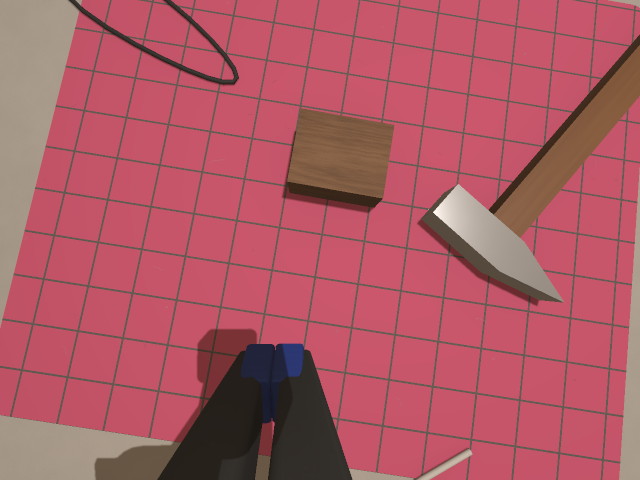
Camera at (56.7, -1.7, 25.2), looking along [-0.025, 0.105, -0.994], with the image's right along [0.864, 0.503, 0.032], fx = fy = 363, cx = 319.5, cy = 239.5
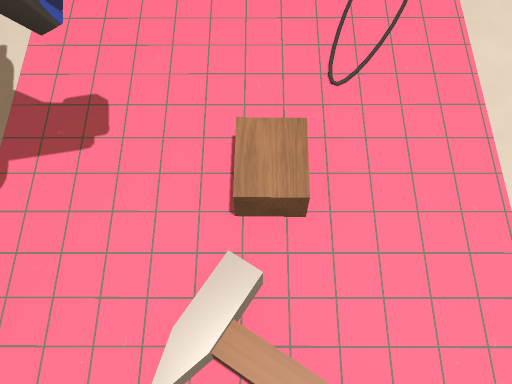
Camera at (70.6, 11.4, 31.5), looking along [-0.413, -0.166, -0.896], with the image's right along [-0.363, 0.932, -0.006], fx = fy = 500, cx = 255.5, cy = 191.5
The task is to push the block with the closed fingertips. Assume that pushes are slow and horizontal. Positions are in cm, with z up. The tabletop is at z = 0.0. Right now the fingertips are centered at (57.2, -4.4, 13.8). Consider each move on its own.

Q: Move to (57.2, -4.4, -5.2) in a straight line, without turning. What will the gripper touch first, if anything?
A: The table

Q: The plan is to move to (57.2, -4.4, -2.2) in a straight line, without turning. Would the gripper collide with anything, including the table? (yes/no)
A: yes

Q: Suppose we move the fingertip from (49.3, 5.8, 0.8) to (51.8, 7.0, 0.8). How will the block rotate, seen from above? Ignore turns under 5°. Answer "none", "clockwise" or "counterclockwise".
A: clockwise

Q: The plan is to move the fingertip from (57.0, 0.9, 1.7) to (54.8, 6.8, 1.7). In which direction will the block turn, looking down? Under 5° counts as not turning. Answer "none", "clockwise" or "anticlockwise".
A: anticlockwise

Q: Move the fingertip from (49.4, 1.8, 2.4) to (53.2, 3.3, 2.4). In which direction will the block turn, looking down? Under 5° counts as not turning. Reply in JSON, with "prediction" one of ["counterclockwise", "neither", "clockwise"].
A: {"prediction": "counterclockwise"}

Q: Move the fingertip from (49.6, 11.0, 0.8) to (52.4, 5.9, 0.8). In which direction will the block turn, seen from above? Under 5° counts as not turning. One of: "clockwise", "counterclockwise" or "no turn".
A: counterclockwise

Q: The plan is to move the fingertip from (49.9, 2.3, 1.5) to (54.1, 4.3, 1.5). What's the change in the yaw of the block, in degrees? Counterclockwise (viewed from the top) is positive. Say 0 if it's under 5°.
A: 30

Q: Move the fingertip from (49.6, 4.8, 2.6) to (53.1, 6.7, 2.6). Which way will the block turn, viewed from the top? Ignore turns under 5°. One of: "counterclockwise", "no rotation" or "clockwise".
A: clockwise

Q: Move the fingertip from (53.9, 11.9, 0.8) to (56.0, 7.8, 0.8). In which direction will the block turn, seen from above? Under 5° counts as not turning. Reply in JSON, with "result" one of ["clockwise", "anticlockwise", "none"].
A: {"result": "clockwise"}

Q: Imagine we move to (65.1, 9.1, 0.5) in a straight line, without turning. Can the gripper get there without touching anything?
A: No
